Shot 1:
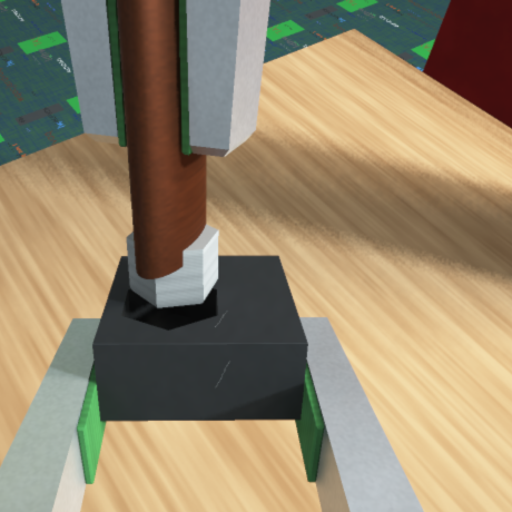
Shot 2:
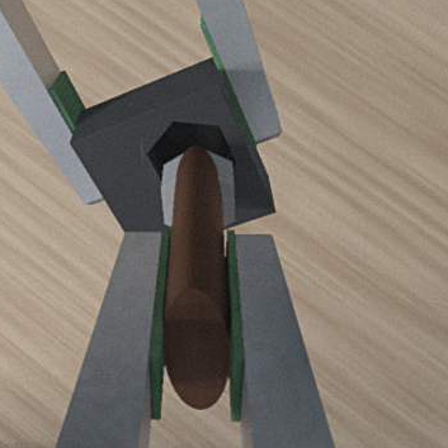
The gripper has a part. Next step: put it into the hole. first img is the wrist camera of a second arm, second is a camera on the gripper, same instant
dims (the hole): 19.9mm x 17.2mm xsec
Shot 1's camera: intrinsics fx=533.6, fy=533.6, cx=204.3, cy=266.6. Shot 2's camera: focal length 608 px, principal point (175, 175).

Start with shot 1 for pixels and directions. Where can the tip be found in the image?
(174, 286)
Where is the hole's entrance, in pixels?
(171, 301)
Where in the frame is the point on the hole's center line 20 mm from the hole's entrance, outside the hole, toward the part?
(168, 198)
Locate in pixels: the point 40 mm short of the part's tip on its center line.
(167, 68)
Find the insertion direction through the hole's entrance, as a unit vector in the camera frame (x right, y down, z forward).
[0.00, 0.90, 0.43]
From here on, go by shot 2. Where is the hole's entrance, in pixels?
(191, 158)
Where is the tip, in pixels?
(198, 178)
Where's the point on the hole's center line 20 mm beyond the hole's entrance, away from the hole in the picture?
(191, 211)
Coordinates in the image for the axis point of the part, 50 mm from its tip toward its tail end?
(196, 341)
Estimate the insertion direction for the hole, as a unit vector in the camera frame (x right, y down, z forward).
[0.02, -0.54, 0.84]
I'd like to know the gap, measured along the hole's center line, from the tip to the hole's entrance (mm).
1 mm
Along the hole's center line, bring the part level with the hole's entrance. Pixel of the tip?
(198, 177)
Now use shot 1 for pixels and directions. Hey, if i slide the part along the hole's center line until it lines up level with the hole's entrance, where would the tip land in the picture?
(174, 289)
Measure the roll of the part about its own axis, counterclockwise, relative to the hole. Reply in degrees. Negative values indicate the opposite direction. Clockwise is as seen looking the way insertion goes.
-20
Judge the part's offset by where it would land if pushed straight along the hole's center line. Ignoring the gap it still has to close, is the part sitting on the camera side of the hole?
No
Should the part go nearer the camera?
Yes
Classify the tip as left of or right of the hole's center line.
Right
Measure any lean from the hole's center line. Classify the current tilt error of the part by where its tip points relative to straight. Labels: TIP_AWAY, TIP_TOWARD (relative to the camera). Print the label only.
TIP_AWAY
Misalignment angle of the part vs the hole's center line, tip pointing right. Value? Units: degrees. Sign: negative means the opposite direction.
0
